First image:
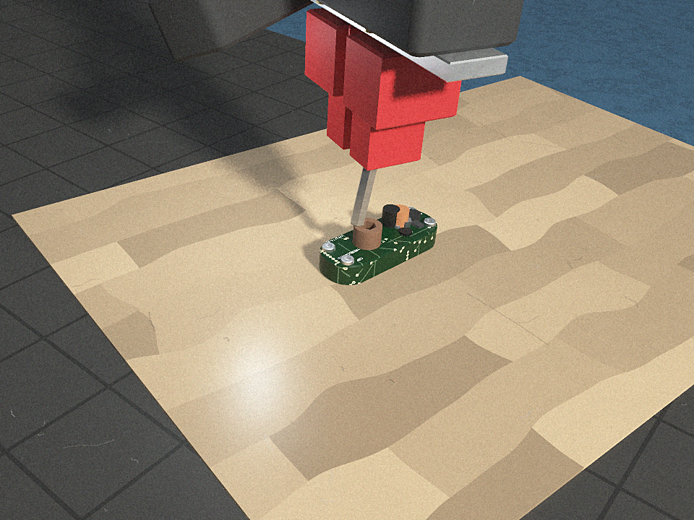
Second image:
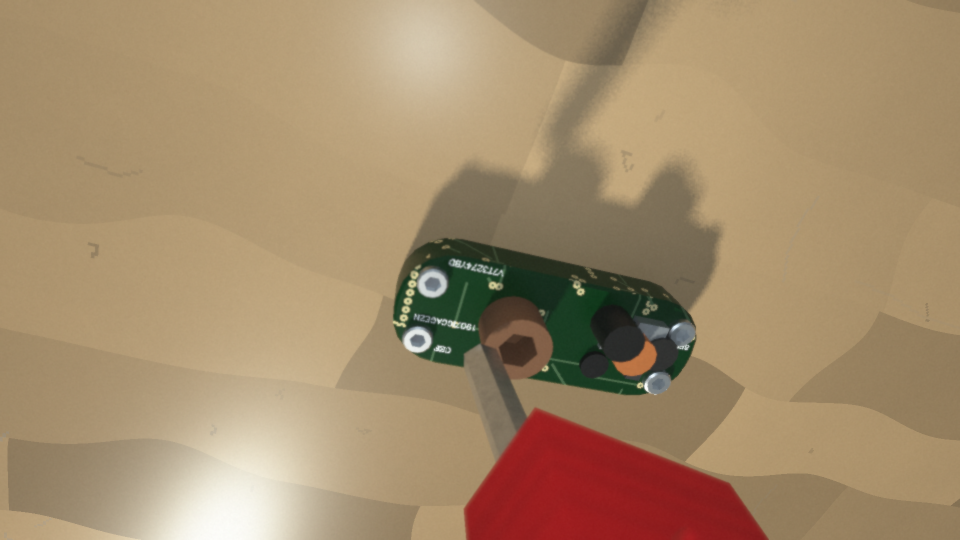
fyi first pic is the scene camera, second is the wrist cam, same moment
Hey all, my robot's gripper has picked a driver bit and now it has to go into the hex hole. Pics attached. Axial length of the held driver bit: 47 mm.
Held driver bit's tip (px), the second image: (479, 357)
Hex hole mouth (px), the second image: (518, 350)
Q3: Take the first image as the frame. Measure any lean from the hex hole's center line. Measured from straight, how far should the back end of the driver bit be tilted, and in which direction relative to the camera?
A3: 5.1°, toward the camera
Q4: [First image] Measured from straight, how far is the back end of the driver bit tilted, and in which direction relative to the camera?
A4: 5.1°, away from the camera
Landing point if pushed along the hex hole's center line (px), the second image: (477, 345)
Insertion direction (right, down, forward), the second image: [-0.10, -0.40, 0.91]
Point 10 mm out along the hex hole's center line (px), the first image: (370, 204)
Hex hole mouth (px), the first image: (368, 225)
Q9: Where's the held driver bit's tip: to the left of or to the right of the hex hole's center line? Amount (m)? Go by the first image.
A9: Left, 0.005 m
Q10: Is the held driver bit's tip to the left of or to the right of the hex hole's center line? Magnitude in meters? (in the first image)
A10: Left, 0.005 m
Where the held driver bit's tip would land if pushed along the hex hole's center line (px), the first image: (356, 231)
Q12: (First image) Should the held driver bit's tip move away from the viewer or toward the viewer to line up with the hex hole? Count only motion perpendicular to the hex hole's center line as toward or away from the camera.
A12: Away
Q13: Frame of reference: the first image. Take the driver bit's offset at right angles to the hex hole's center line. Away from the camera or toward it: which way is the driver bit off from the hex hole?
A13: toward
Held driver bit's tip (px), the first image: (356, 223)
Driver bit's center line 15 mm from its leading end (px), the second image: (506, 425)
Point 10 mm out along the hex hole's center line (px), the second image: (529, 387)
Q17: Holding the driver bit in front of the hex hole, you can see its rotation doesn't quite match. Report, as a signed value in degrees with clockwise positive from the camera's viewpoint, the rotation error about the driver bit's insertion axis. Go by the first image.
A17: +13.2 degrees
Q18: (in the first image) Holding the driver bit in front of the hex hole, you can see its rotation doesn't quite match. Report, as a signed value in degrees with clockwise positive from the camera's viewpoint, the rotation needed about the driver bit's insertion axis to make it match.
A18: -13.2 degrees
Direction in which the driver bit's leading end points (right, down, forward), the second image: [-0.24, -0.46, 0.85]
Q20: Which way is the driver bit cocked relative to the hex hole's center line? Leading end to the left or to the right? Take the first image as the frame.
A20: Left
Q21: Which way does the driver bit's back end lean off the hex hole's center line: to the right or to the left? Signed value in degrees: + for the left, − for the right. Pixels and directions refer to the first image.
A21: -7.8
